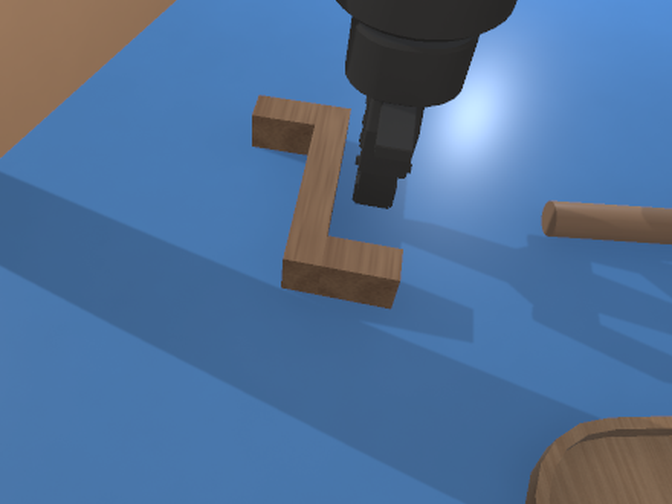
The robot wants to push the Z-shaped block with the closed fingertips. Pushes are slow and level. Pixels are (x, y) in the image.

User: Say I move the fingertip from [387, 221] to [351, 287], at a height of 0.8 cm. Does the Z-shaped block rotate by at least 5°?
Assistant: Yes
